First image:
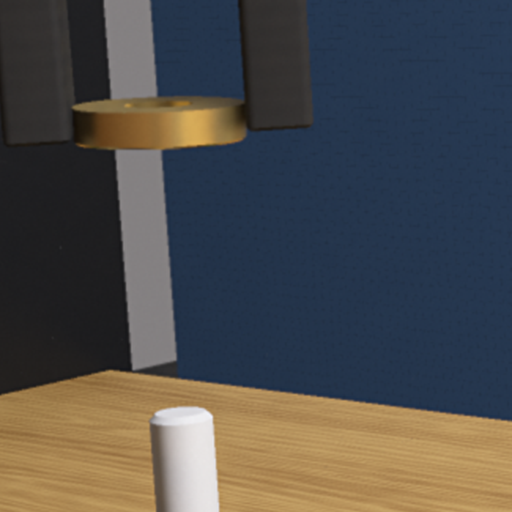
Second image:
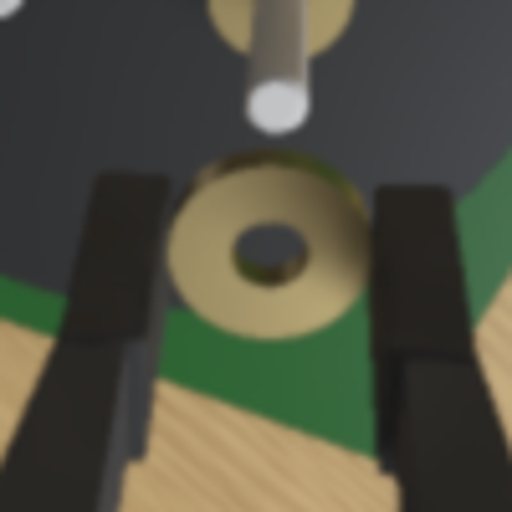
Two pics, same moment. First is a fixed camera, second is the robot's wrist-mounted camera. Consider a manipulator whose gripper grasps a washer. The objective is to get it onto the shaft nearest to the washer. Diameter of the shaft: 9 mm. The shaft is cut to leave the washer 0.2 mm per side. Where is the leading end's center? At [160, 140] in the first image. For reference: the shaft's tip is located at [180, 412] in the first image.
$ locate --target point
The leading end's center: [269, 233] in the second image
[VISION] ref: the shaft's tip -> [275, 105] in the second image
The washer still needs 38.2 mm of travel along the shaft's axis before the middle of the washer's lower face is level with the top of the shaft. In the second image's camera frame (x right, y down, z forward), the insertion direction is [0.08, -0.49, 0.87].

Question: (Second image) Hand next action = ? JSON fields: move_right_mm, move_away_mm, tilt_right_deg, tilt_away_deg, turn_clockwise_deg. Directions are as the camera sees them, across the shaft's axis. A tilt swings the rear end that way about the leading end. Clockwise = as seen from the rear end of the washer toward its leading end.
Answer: {"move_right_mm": 0.1, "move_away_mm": 1.6, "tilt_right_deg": -2, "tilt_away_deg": -1, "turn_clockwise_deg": 0}
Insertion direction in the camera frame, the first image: [0.06, 0.98, 0.20]
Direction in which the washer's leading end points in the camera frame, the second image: [0.04, -0.51, 0.86]
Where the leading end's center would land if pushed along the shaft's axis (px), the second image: [275, 95]
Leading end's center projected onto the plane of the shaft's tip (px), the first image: [180, 410]
